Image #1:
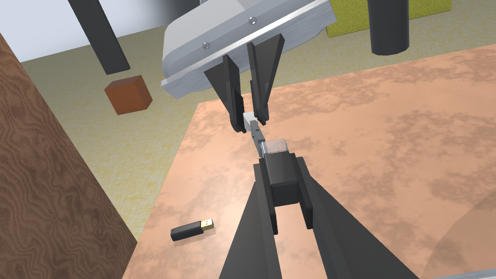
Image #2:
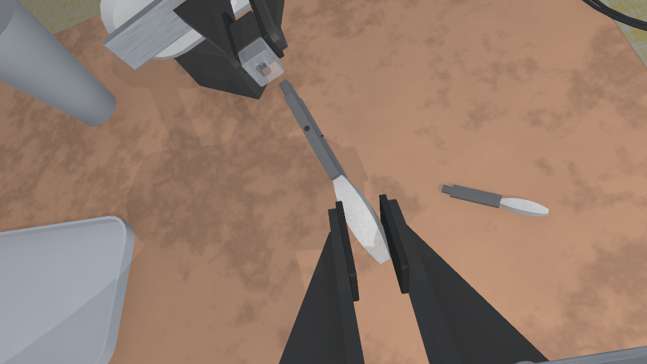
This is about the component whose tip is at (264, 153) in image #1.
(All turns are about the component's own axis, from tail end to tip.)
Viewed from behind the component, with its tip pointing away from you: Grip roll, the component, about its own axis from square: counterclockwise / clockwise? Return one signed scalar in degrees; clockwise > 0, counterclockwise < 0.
-22
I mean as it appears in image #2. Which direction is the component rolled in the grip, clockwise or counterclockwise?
counterclockwise
